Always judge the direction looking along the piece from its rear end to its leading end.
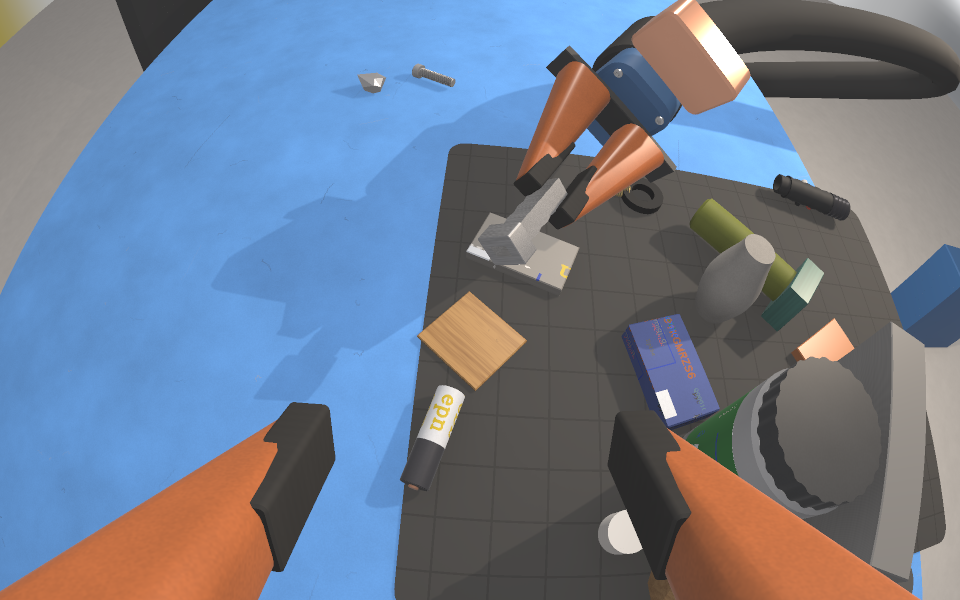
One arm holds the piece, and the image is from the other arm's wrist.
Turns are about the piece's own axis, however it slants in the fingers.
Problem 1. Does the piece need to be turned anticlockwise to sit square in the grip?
no

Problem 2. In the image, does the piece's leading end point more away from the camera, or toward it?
toward
